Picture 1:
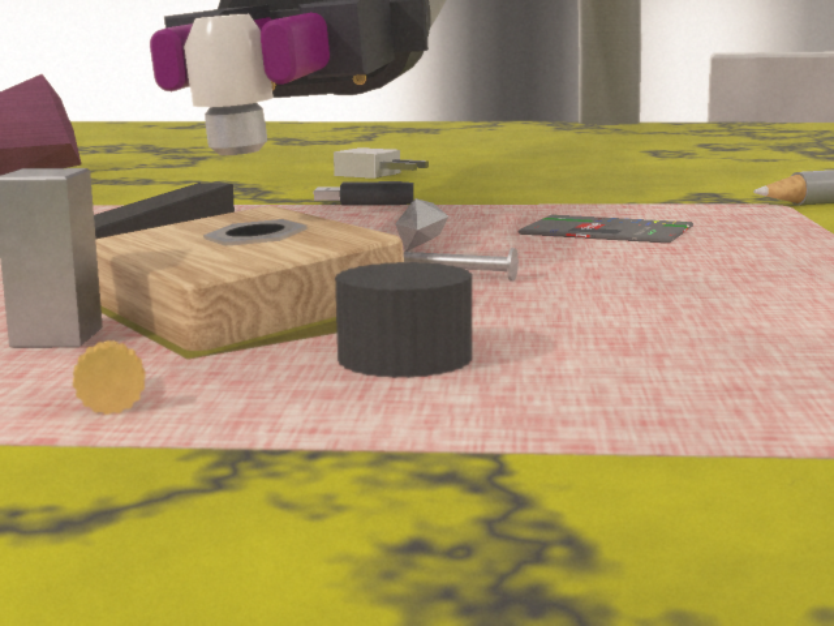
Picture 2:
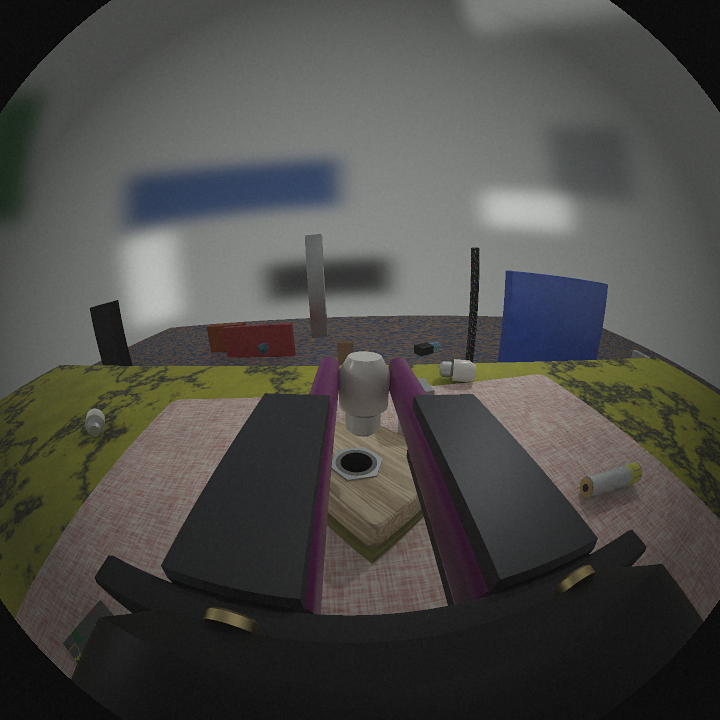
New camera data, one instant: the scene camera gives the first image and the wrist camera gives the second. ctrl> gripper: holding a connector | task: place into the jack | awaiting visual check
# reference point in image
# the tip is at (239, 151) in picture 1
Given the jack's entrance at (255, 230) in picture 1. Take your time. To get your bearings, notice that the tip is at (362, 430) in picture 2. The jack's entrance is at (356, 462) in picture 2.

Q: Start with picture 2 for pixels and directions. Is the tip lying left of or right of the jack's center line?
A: Right

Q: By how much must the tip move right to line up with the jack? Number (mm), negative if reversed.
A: -2.7

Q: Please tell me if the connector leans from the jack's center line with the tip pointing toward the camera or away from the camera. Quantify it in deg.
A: 0°
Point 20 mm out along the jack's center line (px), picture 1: (246, 160)
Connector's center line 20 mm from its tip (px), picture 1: (230, 80)
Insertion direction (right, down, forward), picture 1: [0.08, 0.96, 0.28]
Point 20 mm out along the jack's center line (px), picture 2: (357, 431)
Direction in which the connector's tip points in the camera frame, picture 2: [-0.02, 0.96, 0.29]
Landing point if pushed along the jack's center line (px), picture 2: (361, 465)
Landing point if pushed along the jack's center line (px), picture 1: (248, 228)
